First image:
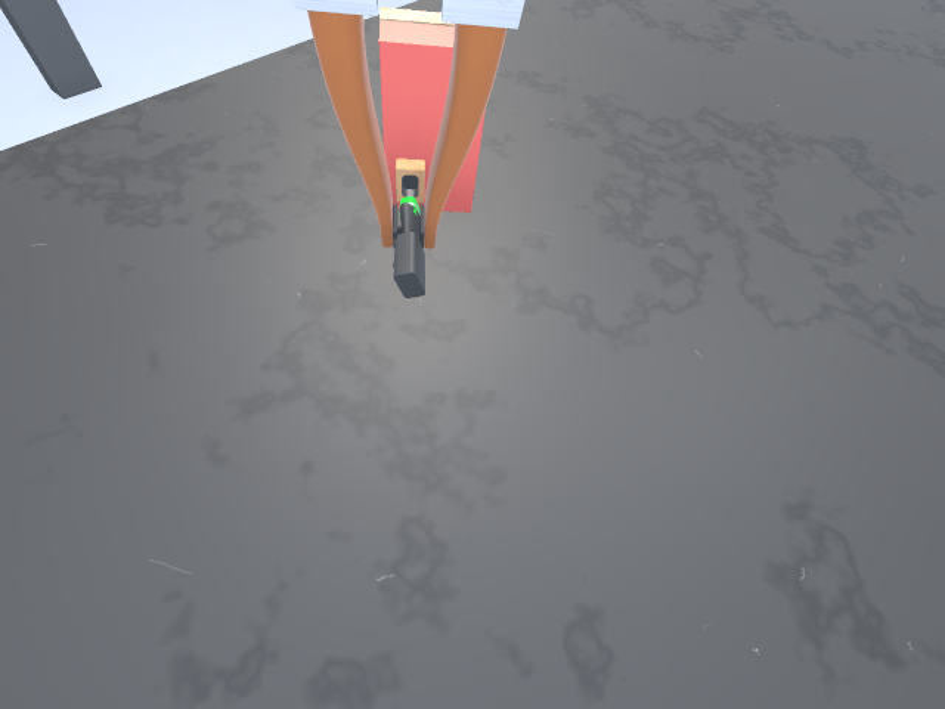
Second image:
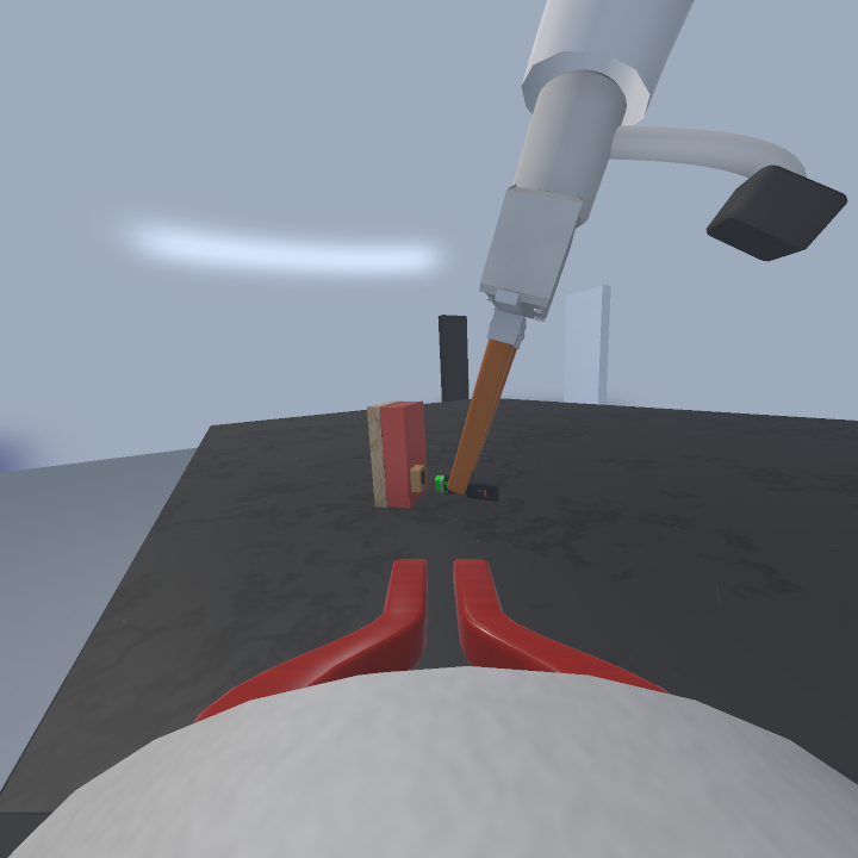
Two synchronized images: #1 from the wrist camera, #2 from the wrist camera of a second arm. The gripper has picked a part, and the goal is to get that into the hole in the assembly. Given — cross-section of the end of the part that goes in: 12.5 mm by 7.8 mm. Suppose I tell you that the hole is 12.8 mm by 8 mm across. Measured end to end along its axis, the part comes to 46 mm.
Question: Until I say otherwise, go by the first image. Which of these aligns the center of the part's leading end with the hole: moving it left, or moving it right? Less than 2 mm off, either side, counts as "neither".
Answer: neither

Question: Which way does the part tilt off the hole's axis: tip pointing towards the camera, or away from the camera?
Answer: Towards

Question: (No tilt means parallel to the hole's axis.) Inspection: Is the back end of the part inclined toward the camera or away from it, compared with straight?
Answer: The back end is inclined 3° away from the camera.

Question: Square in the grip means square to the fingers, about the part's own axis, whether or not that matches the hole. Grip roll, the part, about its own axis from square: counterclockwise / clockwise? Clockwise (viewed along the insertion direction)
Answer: Counterclockwise

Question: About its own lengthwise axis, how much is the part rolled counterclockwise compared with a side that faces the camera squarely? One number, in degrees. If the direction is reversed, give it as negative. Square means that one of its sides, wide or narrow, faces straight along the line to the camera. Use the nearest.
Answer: 20

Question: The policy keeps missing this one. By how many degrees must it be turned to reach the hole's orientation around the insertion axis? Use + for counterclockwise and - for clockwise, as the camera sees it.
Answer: -19°

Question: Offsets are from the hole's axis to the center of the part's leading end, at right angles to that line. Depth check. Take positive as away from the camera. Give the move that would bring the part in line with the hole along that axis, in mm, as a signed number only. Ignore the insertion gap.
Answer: -3

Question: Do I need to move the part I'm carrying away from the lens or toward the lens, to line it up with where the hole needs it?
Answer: I need to move it toward the lens.
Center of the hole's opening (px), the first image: x=410, y=186
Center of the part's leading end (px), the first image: x=410, y=207
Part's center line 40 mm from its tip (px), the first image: x=409, y=274
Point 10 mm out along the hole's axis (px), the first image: x=410, y=200
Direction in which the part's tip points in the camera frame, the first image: [-0.05, -0.87, 0.50]
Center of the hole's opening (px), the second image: x=423, y=478
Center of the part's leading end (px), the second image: x=436, y=483
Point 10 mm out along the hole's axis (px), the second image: x=435, y=479
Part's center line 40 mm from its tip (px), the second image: x=489, y=489
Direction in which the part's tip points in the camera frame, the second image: [-0.95, -0.06, 0.30]
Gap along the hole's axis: 1.1 cm
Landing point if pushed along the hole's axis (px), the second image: x=423, y=482
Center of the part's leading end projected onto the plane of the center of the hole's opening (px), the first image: x=411, y=192
